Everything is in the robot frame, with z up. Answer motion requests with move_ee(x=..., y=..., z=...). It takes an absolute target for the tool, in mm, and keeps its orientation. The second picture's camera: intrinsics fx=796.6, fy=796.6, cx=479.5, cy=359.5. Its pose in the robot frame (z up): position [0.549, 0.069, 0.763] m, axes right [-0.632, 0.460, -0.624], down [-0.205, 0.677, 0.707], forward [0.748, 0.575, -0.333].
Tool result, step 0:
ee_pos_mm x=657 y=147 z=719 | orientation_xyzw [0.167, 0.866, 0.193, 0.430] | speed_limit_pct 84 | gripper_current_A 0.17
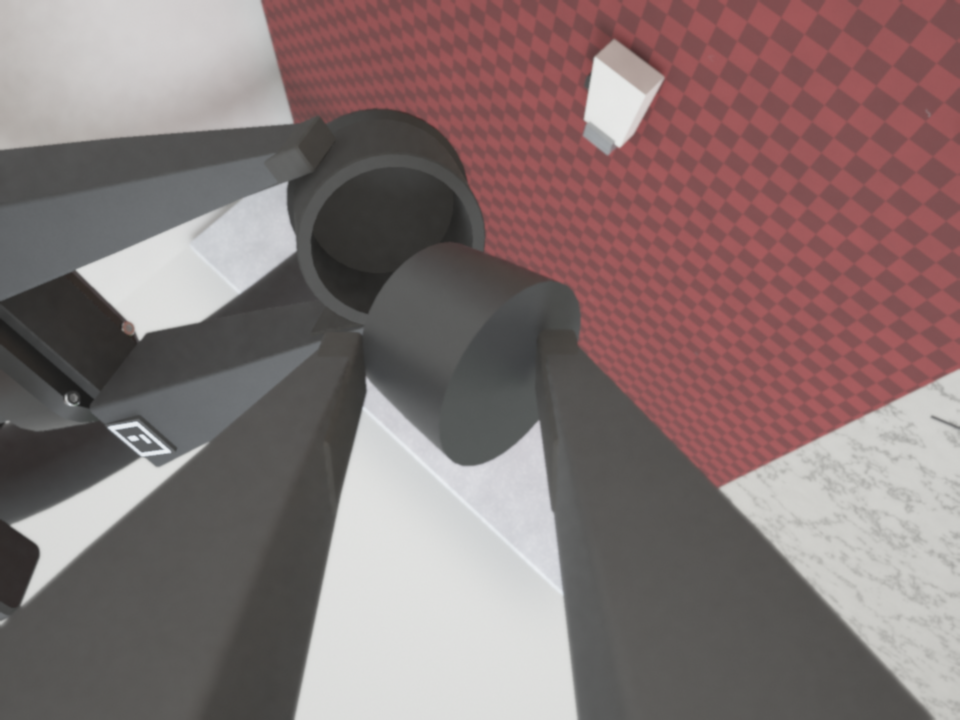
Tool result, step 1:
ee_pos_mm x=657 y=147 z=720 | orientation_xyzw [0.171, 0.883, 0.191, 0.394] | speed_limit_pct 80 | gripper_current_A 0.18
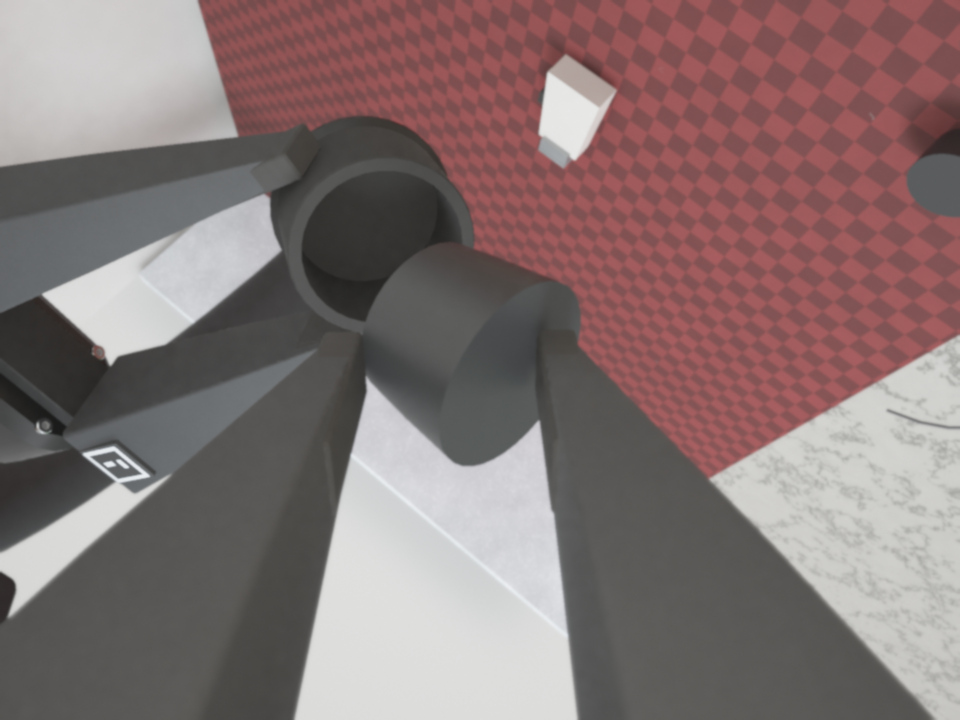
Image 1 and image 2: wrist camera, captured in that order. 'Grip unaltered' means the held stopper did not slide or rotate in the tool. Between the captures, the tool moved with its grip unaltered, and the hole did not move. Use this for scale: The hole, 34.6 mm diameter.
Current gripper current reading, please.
0.18 A
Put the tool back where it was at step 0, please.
move_ee(x=657, y=147, z=719)
